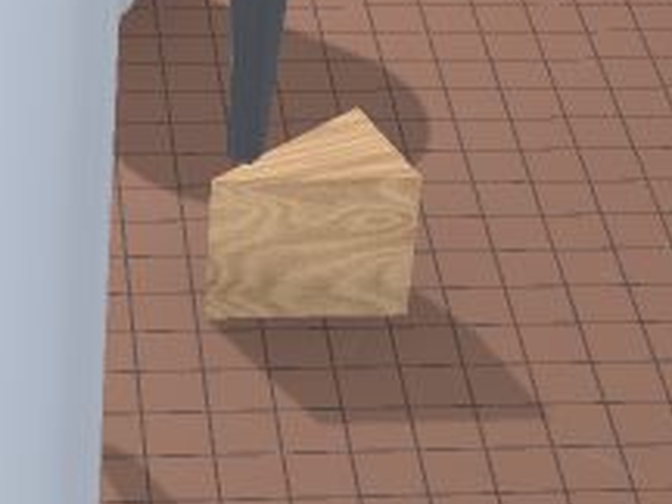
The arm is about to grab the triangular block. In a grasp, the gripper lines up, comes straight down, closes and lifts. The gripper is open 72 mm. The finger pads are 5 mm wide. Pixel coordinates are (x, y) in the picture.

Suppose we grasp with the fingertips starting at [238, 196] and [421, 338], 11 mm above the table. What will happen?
It's held firmly, and lifts cleanly.
